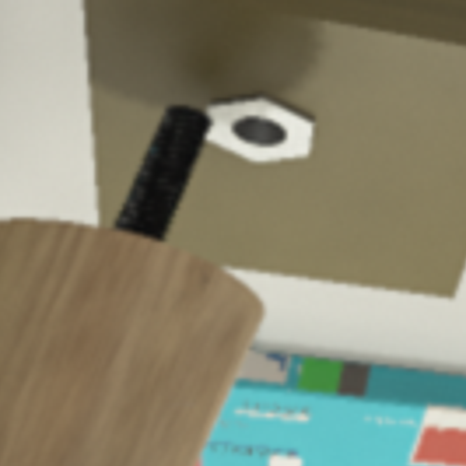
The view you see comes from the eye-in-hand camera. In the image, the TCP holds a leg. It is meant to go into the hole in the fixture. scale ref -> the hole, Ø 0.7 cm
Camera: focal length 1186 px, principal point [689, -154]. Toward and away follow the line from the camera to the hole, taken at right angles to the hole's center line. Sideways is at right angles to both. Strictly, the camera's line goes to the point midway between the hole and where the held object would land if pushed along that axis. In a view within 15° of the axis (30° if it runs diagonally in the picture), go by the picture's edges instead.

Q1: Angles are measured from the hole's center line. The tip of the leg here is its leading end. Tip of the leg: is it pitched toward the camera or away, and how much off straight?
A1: Toward, 8°

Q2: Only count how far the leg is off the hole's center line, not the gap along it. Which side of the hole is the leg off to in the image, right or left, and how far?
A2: Left, 8 mm

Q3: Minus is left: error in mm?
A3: -8 mm

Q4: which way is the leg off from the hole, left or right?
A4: left

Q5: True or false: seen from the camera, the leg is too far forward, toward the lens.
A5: True

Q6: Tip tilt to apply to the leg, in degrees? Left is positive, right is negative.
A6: +4°

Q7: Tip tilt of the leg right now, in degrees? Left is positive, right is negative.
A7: -4°
